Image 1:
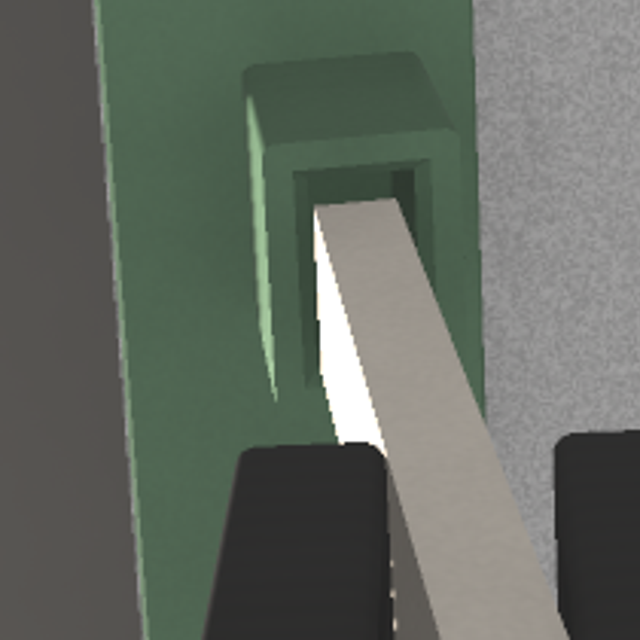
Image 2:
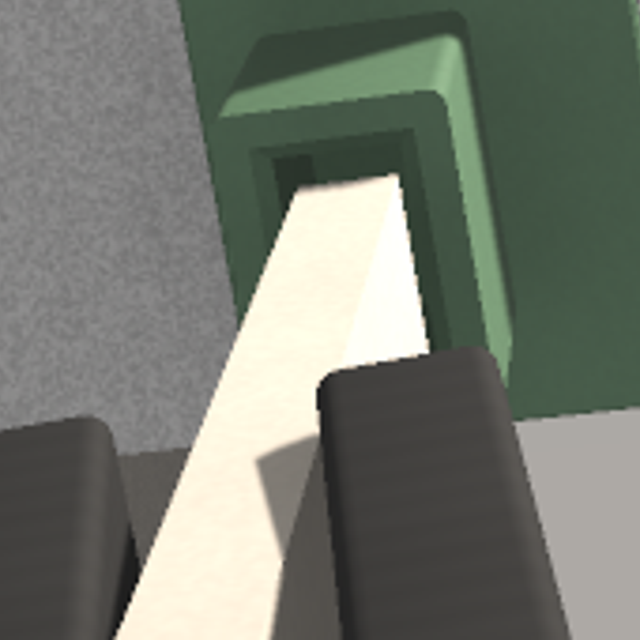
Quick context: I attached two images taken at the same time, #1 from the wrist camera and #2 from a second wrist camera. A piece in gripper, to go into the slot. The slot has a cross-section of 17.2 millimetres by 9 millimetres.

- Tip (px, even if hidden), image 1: [357, 282]
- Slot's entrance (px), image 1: [367, 275]
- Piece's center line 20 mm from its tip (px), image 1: [392, 392]
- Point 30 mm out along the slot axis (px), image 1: [424, 447]
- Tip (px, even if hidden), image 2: [368, 282]
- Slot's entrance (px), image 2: [355, 276]
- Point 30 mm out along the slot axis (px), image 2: [299, 460]
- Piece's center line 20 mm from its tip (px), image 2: [333, 399]
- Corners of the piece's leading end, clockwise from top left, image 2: [316, 194], [386, 186], [419, 368], [349, 376]
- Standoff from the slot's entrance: 1.3 mm
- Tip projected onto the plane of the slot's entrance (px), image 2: [370, 275]
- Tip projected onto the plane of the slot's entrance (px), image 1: [355, 275]

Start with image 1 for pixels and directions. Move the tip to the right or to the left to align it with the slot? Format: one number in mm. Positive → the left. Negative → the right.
-1.0

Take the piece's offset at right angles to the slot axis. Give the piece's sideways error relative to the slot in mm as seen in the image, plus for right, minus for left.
-1.0 mm

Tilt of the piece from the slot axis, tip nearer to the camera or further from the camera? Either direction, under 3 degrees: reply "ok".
ok

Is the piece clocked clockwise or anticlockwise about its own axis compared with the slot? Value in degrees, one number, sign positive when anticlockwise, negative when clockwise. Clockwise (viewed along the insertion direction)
0

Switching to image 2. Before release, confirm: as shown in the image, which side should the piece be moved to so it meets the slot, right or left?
Left

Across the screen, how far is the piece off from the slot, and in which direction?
1.0 mm to the right
